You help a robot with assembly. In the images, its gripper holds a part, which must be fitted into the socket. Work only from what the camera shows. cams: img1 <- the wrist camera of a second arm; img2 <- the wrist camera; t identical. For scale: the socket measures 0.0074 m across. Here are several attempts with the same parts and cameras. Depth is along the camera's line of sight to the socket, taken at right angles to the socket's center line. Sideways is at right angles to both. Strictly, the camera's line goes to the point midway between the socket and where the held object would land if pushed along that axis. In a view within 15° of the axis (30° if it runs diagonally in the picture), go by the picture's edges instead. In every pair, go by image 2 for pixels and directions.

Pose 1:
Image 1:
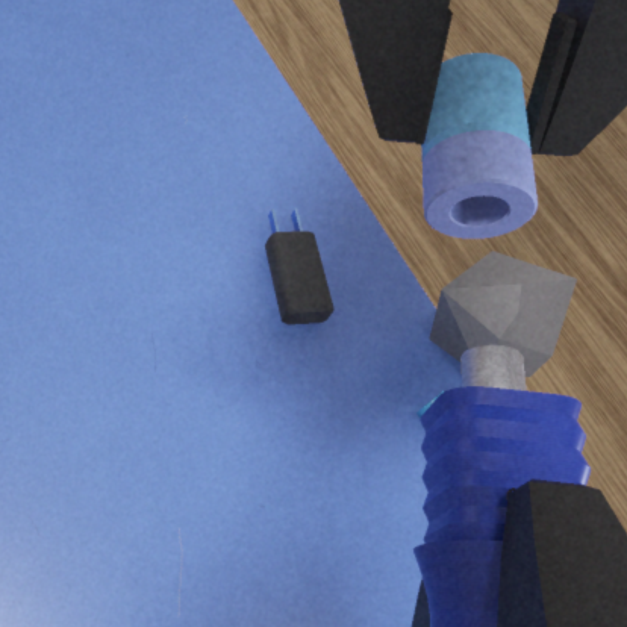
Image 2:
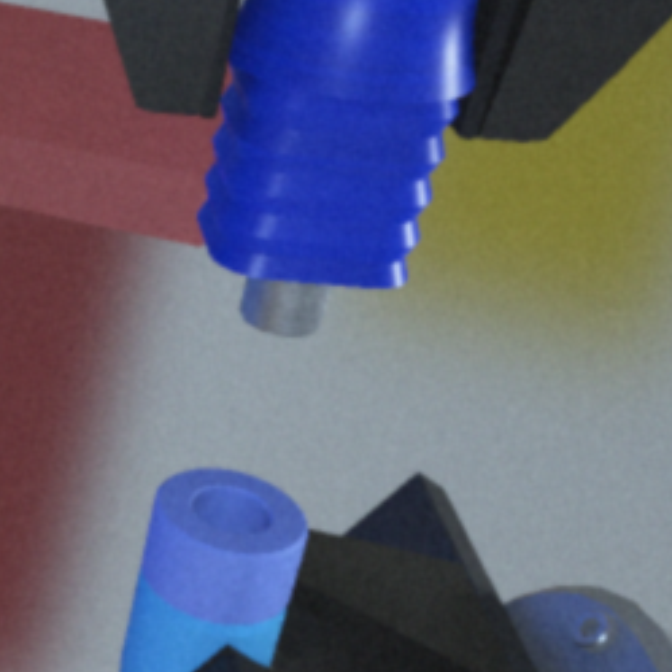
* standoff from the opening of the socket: 21 mm

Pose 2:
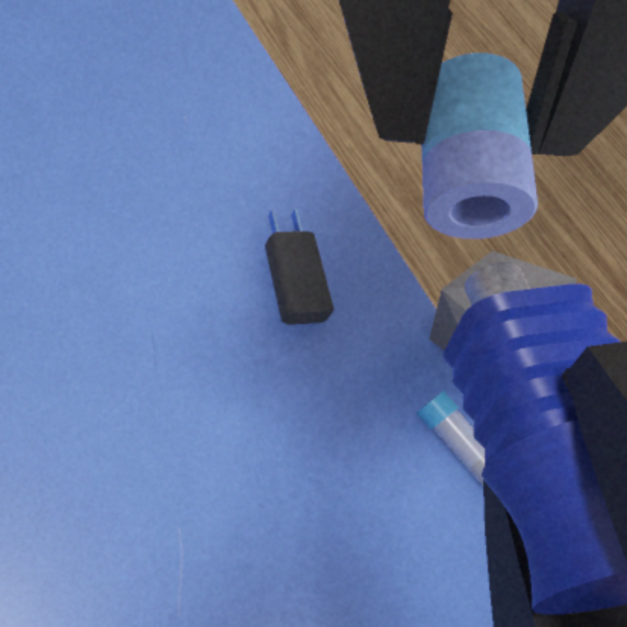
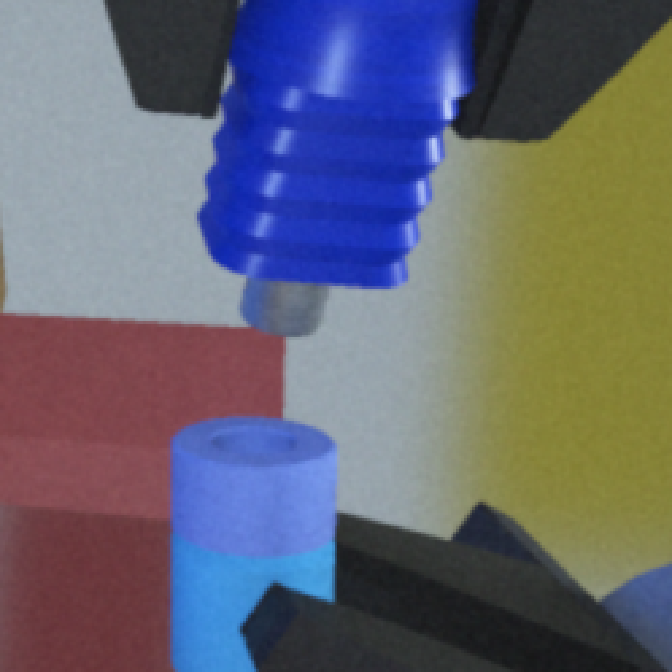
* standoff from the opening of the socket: 11 mm

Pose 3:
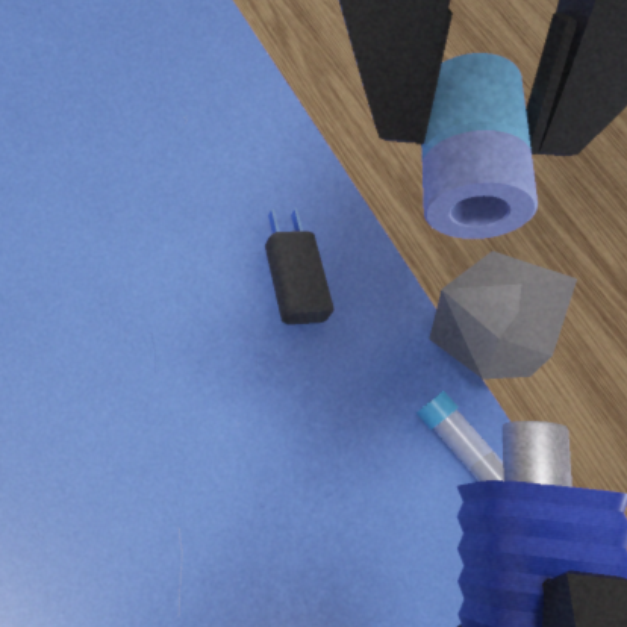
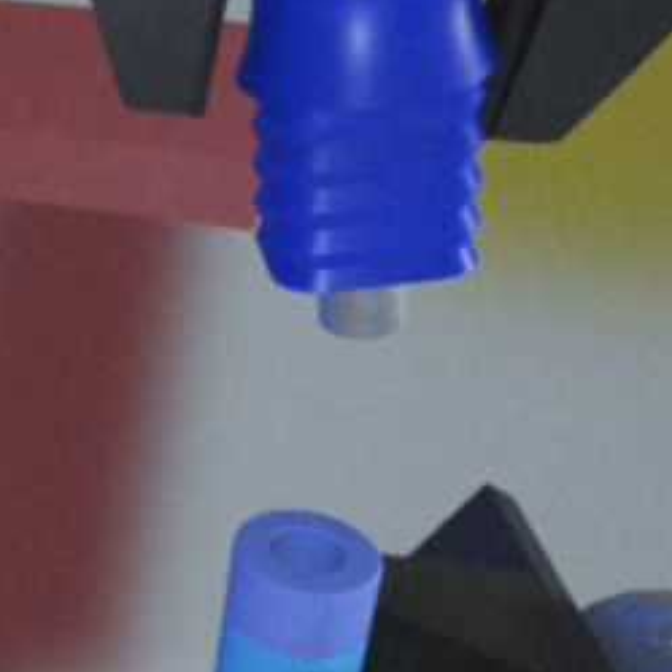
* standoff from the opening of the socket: 29 mm

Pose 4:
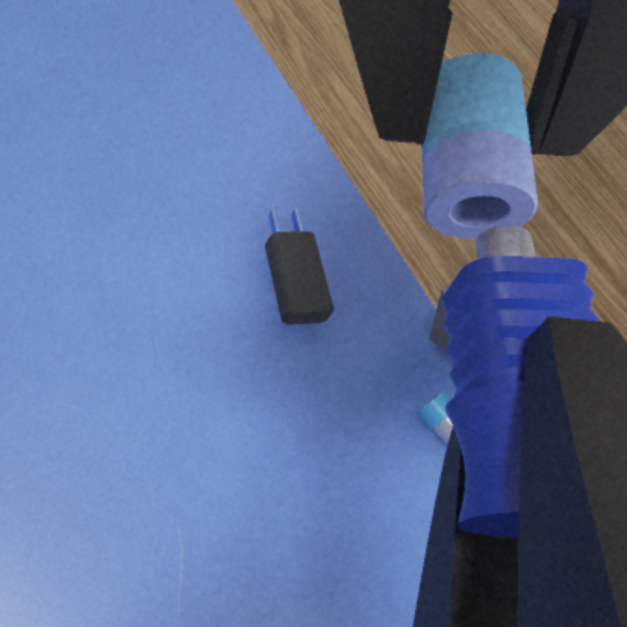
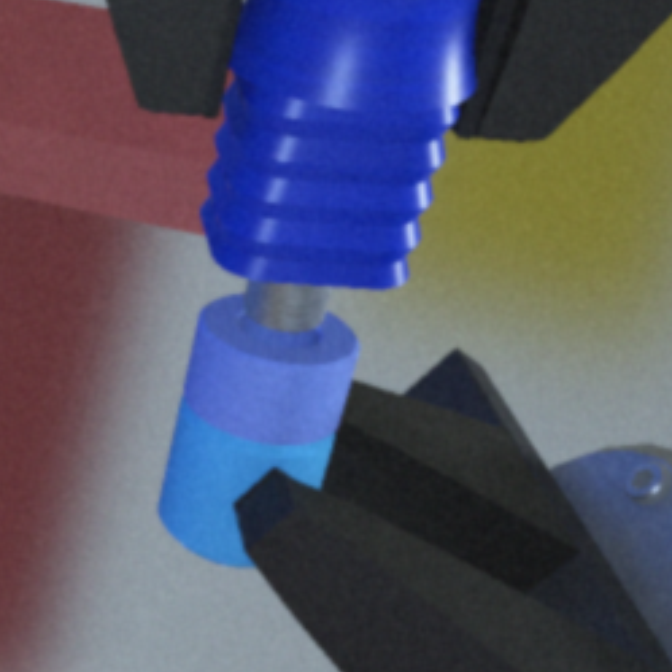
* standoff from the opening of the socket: 3 mm

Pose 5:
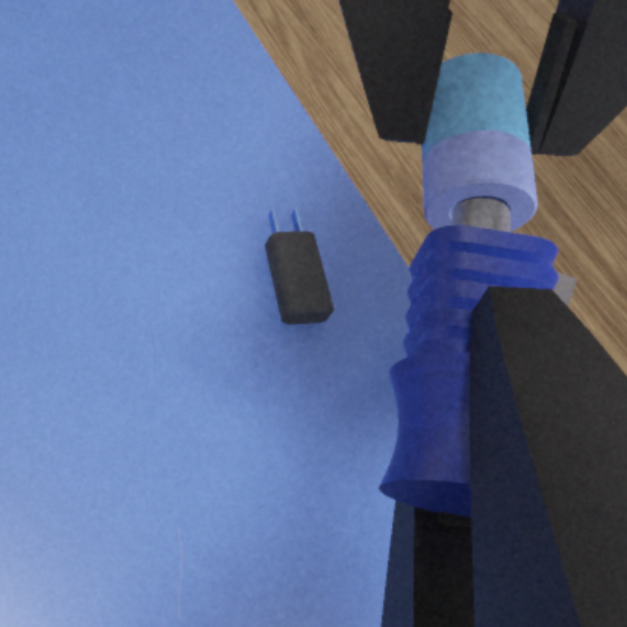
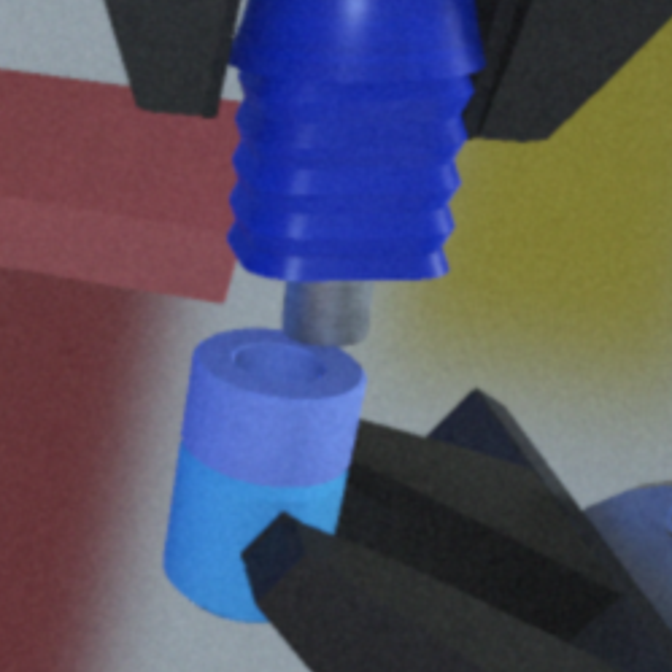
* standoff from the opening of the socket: 2 mm

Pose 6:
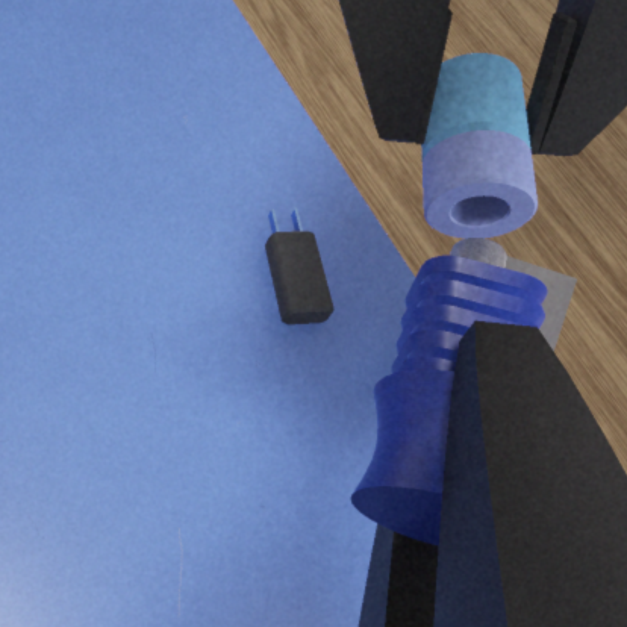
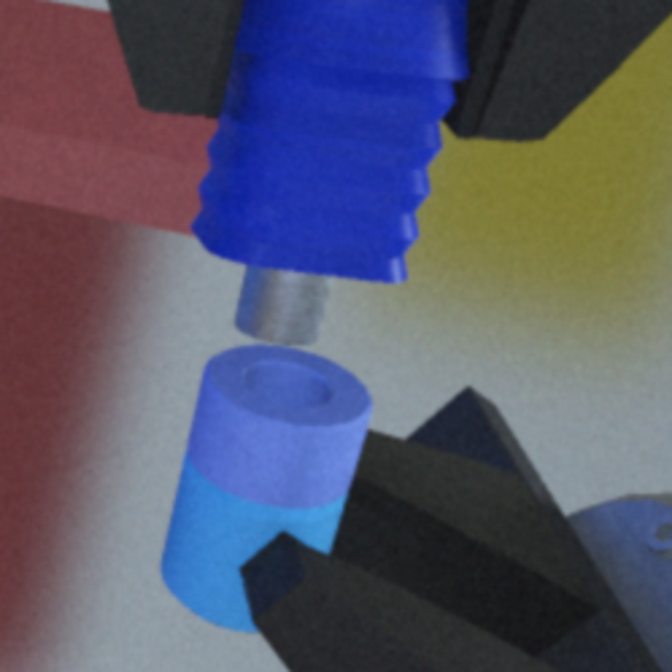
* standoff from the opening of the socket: 5 mm
